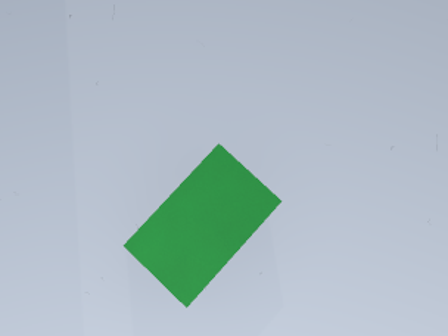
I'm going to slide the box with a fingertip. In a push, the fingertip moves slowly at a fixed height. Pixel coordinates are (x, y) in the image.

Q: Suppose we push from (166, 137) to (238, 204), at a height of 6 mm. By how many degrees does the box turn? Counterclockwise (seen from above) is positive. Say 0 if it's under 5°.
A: -39
